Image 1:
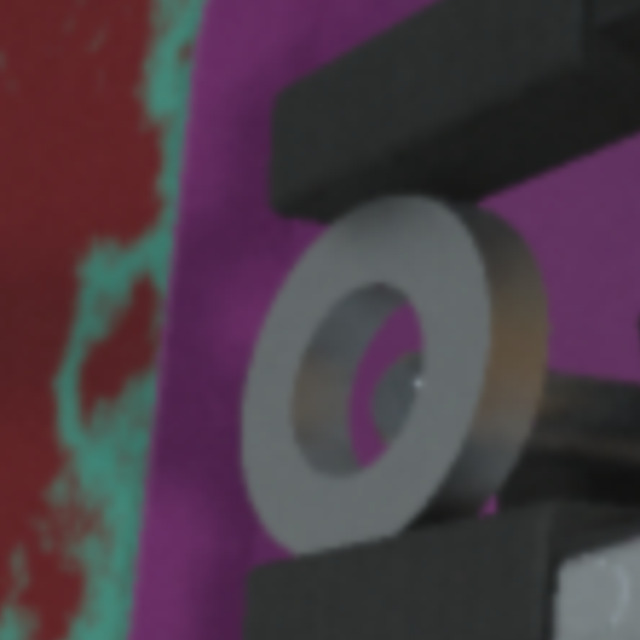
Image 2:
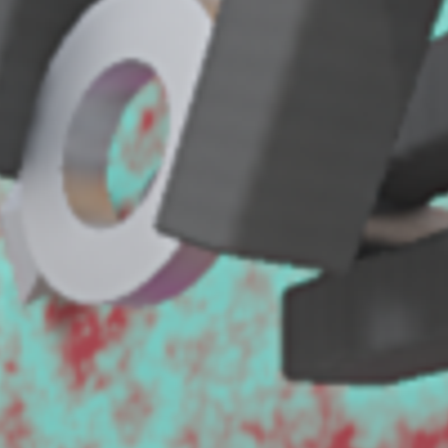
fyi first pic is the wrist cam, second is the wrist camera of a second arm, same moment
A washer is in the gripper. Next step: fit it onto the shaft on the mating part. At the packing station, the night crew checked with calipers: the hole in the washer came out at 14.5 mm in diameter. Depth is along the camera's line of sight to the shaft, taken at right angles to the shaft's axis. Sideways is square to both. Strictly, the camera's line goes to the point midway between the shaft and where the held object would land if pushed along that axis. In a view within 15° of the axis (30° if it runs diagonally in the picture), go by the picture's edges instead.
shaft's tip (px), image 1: [394, 397]
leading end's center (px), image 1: [413, 390]
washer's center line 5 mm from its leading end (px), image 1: [359, 382]
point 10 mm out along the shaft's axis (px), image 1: [287, 383]
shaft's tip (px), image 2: [158, 199]
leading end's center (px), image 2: [161, 154]
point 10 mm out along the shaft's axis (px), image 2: [70, 184]
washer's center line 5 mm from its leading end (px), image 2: [116, 146]
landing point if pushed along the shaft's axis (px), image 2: [174, 157]
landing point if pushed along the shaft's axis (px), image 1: [429, 392]
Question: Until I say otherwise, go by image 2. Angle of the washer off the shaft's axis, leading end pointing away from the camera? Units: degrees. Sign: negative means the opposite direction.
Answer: 0
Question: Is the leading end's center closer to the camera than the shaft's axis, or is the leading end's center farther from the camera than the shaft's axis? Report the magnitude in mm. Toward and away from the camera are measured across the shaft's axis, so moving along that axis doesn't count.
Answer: 0.7 mm closer
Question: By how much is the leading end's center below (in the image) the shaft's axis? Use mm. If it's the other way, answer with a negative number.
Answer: -3.8
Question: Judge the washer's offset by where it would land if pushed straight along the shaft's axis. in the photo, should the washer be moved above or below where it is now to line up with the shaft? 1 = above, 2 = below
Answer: 2
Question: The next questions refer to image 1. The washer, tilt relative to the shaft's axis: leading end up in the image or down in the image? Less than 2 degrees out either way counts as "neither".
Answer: neither
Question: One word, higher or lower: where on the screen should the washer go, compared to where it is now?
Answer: lower
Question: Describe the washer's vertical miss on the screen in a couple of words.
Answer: Too far up
